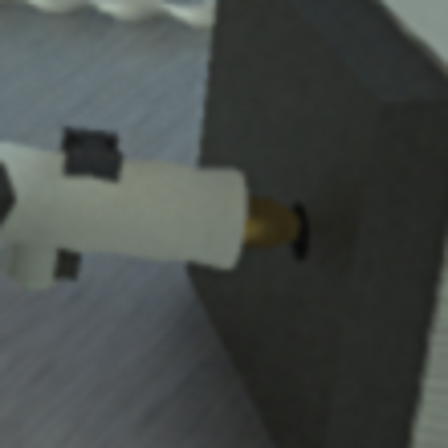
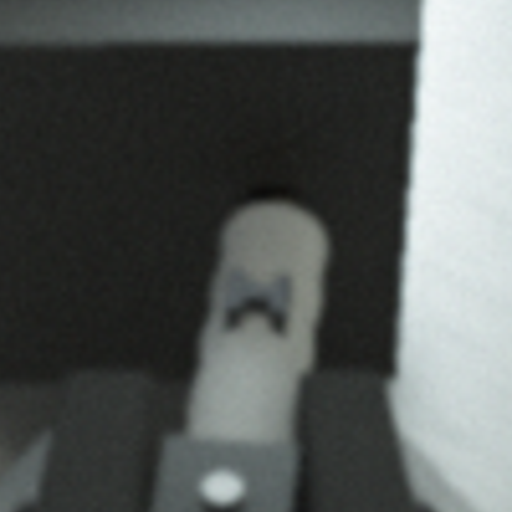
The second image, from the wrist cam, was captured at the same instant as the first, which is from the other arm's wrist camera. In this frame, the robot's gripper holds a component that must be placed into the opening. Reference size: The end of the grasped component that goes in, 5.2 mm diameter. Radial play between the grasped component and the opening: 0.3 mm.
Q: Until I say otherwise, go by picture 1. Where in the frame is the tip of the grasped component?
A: [295, 227]
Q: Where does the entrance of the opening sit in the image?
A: [298, 232]
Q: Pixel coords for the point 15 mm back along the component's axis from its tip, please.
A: [145, 209]
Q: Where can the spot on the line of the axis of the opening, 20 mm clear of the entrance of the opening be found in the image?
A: [102, 237]
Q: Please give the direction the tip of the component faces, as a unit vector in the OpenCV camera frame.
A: [0.99, 0.12, 0.01]
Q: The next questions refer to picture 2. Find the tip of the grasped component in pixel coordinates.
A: [280, 206]
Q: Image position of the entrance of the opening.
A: [271, 209]
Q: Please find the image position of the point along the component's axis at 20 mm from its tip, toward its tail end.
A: [259, 339]
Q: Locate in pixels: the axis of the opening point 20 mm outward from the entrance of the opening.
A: [275, 357]
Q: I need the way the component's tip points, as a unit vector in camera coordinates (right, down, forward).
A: [0.12, -0.67, 0.73]
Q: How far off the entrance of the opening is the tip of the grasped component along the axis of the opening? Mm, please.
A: 0.8 mm
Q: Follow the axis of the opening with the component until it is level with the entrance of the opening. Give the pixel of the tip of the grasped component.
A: [280, 201]
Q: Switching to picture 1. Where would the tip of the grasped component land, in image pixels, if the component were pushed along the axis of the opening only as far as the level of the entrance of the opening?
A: [302, 226]
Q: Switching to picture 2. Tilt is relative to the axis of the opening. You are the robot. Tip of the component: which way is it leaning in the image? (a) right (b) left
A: a
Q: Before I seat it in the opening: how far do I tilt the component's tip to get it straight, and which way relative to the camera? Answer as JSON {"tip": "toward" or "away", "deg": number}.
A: {"tip": "toward", "deg": 5.7}
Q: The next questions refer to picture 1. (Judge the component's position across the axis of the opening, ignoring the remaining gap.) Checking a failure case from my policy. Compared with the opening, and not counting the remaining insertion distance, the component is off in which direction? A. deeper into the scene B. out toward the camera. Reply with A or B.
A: B
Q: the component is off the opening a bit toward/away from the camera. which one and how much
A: toward, 1.3 mm
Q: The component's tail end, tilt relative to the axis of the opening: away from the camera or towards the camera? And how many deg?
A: 3.2° away
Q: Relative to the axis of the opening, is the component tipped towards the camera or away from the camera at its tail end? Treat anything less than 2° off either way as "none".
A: Away
